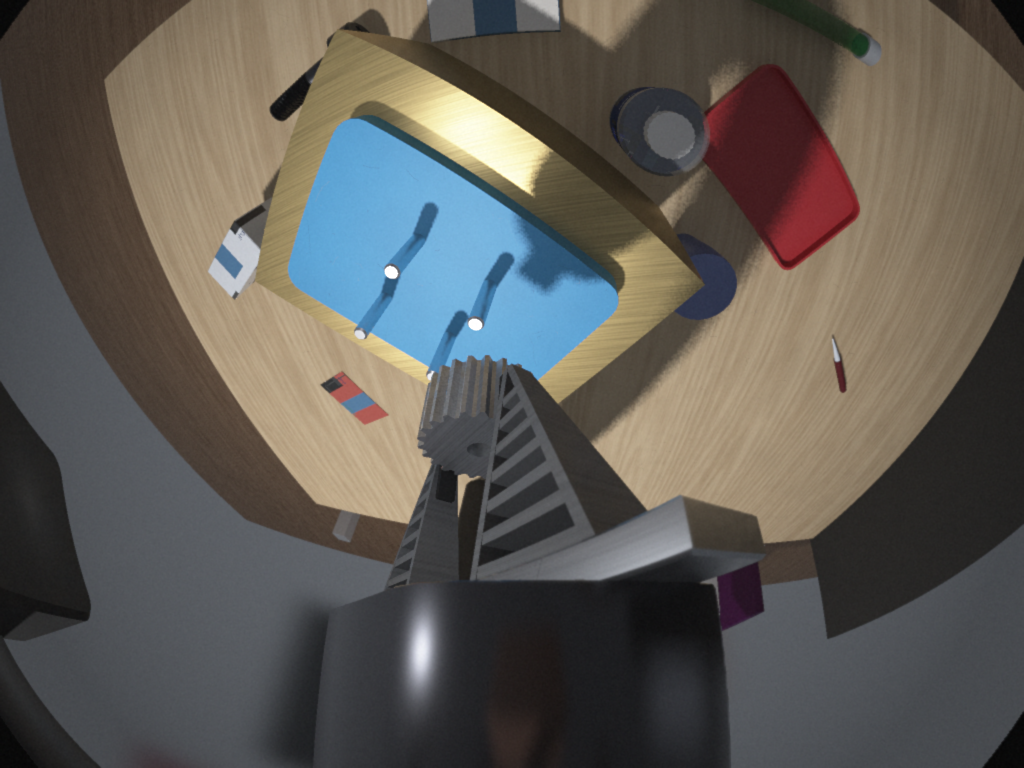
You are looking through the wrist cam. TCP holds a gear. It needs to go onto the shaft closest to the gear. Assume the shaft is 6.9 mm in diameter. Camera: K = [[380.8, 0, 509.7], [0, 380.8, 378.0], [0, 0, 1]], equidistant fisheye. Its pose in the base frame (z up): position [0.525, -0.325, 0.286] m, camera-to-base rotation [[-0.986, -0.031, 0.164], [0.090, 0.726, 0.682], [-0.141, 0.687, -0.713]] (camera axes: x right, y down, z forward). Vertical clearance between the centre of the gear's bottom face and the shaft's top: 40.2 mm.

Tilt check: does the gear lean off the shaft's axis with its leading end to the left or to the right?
Left
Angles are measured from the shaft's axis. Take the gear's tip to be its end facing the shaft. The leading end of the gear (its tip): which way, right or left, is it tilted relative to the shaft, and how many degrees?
Left, 8°
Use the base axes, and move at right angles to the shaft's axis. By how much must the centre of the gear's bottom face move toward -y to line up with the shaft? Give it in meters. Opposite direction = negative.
-0.0018
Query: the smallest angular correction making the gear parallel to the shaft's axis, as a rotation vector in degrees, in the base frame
[5, 6, 0]
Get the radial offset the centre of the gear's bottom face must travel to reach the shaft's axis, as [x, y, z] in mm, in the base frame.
[11.9, 1.8, 0.0]
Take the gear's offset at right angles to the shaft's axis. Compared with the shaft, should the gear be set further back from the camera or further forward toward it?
Further back
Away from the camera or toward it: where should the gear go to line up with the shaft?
Away from it
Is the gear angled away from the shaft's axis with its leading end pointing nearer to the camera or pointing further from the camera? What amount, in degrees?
2° nearer
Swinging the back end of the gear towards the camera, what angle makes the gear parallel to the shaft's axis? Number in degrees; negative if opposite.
+2
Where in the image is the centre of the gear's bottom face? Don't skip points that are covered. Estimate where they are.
(484, 396)
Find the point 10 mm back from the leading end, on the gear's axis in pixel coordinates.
(482, 422)
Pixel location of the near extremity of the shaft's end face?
(476, 319)
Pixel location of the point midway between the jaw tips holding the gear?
(477, 414)
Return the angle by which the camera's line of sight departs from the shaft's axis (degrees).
38
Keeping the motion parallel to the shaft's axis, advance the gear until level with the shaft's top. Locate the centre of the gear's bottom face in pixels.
(504, 320)
